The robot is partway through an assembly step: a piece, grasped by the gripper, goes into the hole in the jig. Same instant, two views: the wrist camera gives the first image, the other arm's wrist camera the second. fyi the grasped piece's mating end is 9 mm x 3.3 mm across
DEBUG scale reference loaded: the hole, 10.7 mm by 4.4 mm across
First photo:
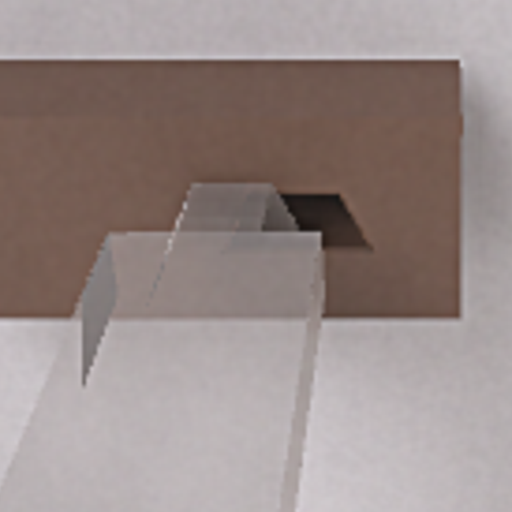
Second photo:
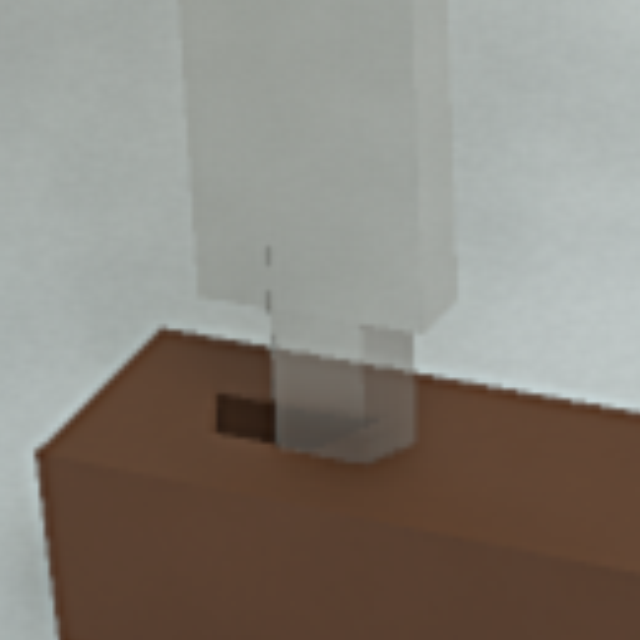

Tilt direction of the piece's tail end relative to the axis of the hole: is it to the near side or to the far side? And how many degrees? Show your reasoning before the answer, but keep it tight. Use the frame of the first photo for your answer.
If it were straight, the piece would be seen about 24° from end-on
It's seen about 27° from end-on
Its tail end leans 27 - 24 = 3° to the far side, so its tip points to the near side
Answer: 3° to the far side

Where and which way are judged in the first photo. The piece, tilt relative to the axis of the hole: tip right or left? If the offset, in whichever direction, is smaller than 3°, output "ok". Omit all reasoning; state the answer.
ok

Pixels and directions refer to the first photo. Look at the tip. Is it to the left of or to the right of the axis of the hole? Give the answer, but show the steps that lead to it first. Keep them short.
Tip at (234, 202), hole at (297, 223)
Gap along the axis ≈ 0.3 mm
Pushed straight in, it lands at (235, 201)
Its miss has a component of 65.4 px left
Scale that way ≈ 13.87 px/mm
Offset = 65.4 / 13.87 = 4.7 mm
Answer: left
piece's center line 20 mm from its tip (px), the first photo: (195, 347)
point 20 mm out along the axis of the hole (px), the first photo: (268, 352)
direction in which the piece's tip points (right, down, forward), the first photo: [0.00, -0.56, 0.83]
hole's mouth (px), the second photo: (279, 421)
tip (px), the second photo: (334, 444)
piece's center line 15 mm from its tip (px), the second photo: (322, 207)
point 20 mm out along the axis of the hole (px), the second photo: (252, 114)
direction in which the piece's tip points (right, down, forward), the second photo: [0.06, 0.92, 0.39]
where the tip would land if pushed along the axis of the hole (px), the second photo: (334, 448)
